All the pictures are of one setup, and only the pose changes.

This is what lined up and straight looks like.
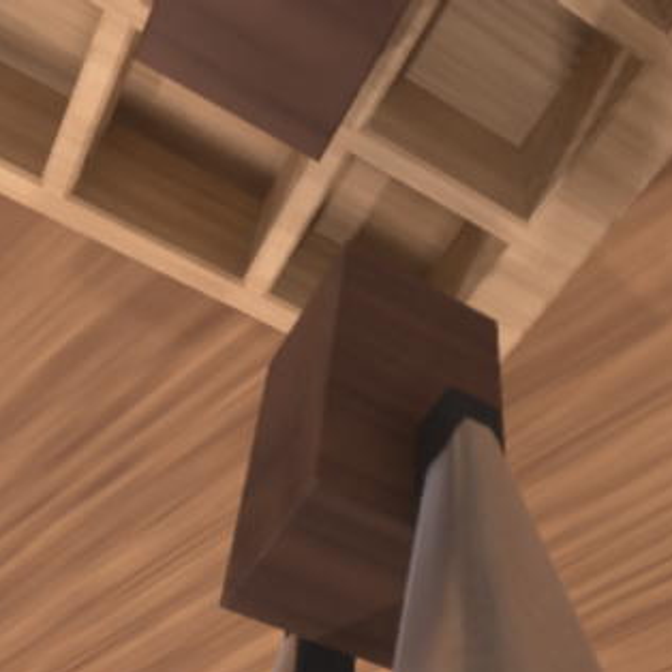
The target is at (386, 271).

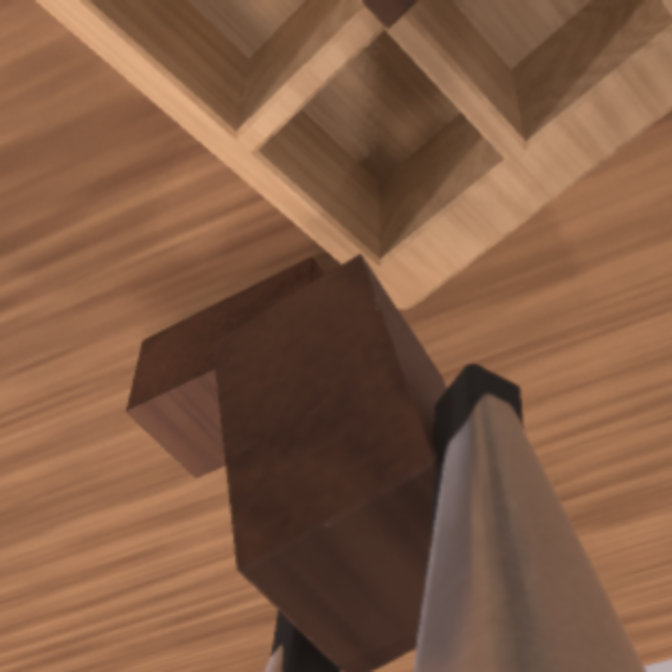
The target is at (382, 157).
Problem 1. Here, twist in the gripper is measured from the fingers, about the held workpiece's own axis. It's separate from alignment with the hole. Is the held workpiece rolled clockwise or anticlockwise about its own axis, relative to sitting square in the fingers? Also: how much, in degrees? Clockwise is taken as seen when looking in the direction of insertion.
Clockwise, 31°
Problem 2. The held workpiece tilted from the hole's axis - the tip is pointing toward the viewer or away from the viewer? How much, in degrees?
Away, 8°
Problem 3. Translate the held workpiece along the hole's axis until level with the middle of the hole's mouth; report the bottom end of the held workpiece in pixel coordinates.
(336, 220)
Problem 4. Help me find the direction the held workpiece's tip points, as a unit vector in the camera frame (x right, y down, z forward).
[-0.22, -0.64, 0.73]

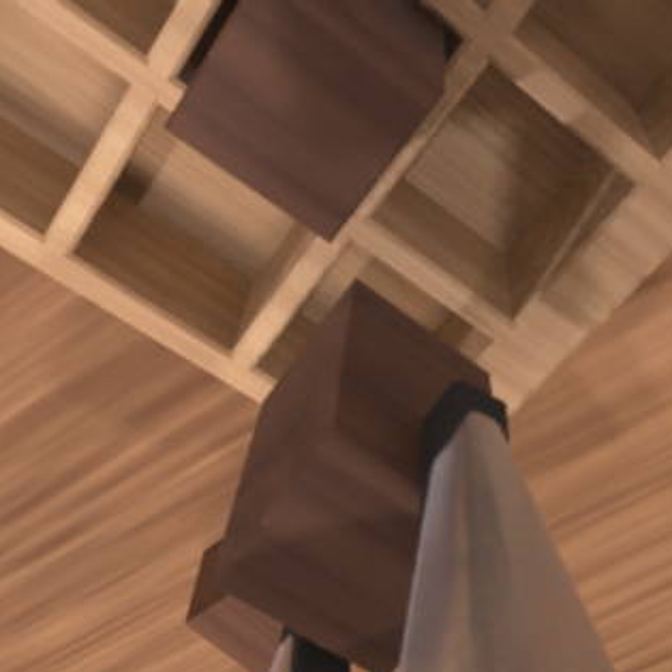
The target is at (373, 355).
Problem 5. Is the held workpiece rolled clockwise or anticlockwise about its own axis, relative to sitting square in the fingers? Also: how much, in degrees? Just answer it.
Clockwise, 5°
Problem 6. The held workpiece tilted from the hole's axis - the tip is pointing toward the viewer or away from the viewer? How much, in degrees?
Away, 7°
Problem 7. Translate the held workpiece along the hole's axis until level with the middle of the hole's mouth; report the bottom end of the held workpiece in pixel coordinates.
(379, 337)
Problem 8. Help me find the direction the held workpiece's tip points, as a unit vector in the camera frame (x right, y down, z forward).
[-0.02, -0.54, 0.84]

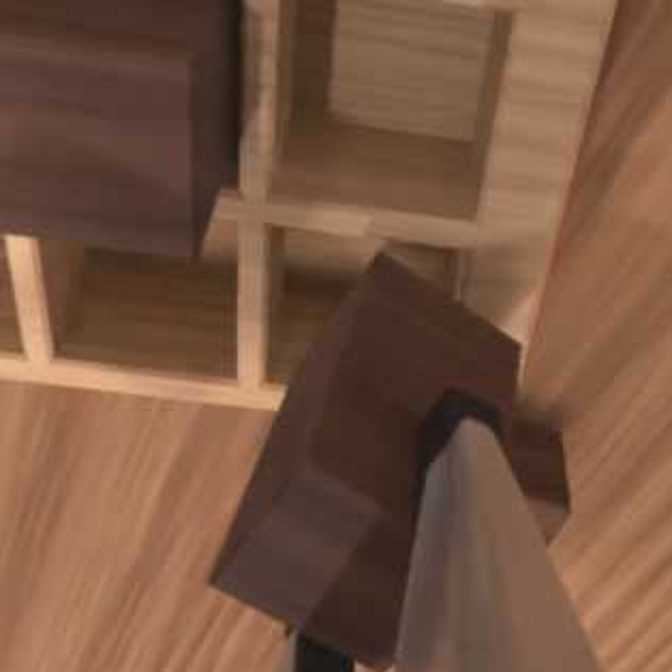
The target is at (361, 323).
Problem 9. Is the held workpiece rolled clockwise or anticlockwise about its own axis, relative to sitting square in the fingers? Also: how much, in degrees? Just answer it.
Clockwise, 2°
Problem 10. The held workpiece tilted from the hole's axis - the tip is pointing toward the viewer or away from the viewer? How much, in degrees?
Away, 4°
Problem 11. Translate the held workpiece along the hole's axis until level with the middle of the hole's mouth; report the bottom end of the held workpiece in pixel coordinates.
(407, 331)
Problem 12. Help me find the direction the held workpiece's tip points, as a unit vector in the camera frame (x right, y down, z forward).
[0.11, -0.64, 0.76]

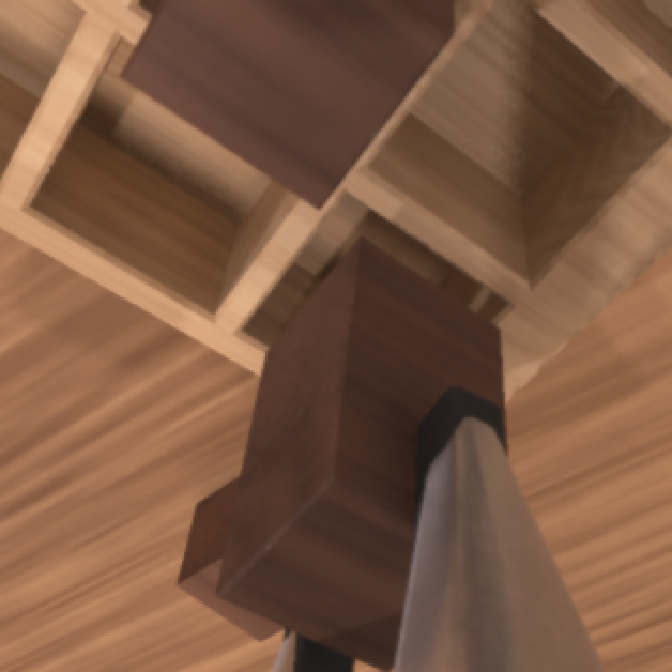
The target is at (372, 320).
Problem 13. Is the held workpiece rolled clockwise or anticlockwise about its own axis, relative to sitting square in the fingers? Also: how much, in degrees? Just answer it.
Clockwise, 6°
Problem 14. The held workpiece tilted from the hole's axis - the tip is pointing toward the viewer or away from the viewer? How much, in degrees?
0°
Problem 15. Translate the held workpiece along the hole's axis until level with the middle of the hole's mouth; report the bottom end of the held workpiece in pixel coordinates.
(383, 327)
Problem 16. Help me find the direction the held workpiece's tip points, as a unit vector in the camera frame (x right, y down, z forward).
[0.00, -0.71, 0.70]

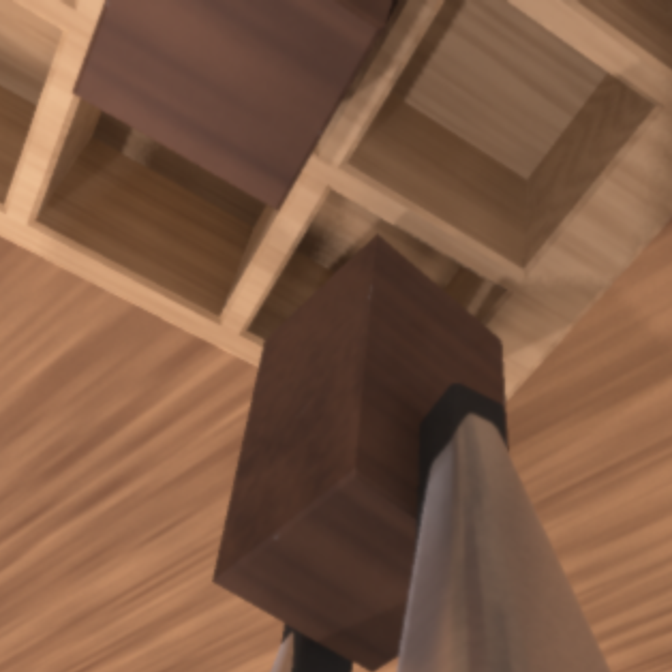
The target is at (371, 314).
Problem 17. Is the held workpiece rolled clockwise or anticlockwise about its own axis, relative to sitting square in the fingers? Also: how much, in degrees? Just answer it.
Clockwise, 13°
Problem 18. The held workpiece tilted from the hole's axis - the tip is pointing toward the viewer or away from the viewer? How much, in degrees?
Away, 2°
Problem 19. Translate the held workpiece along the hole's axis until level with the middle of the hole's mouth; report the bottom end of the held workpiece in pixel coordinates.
(386, 323)
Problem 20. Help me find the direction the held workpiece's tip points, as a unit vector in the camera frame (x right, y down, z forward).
[0.00, -0.71, 0.71]

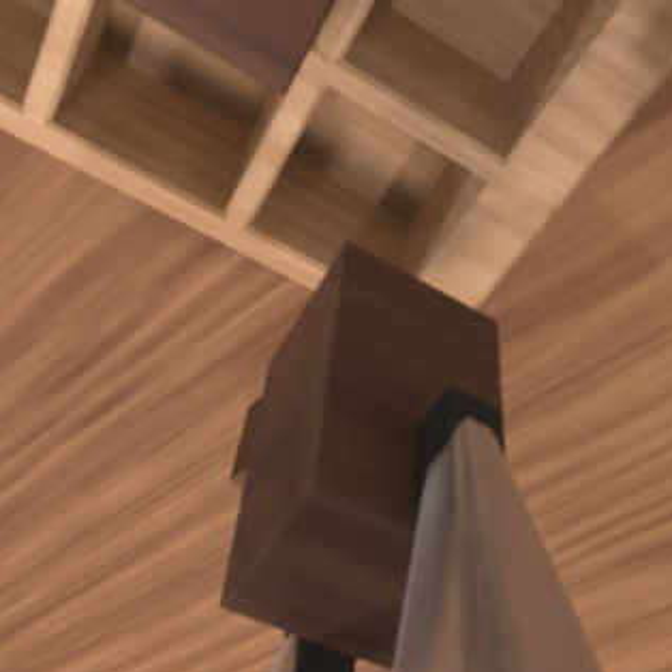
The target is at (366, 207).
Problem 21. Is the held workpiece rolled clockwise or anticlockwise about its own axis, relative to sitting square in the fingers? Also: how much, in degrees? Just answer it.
0°
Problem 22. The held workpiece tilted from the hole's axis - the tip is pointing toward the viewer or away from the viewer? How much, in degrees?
Away, 4°
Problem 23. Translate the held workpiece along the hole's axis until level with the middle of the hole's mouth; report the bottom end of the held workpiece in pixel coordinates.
(395, 237)
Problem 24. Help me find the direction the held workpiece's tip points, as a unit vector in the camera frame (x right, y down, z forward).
[0.00, -0.71, 0.71]

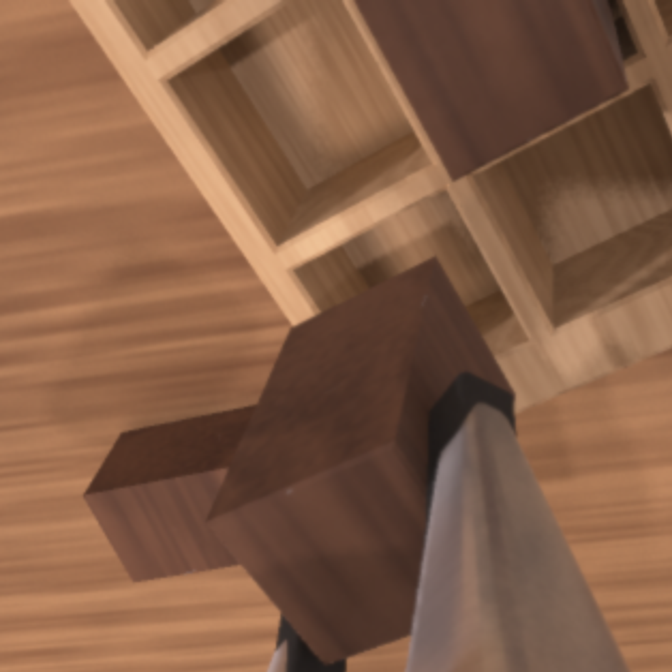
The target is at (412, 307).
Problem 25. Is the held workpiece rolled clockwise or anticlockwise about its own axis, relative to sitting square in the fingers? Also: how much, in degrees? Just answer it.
Clockwise, 28°
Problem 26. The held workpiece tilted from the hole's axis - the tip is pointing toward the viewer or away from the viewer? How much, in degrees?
0°
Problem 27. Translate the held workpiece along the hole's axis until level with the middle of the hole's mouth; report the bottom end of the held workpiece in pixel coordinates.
(416, 306)
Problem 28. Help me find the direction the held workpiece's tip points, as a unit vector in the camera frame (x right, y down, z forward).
[0.08, -0.60, 0.79]
